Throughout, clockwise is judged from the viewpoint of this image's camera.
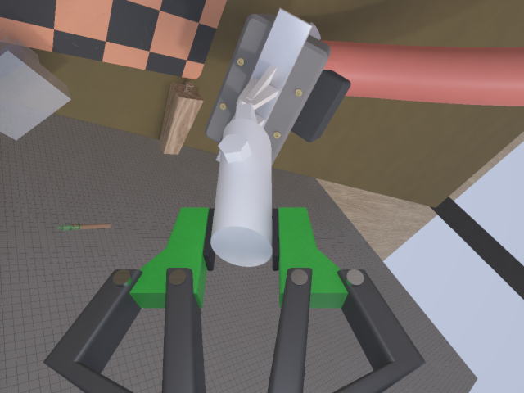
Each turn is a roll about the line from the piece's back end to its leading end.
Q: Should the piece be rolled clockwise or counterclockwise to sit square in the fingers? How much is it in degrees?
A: clockwise, 11°
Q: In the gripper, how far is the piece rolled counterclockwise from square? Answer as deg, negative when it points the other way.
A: +11
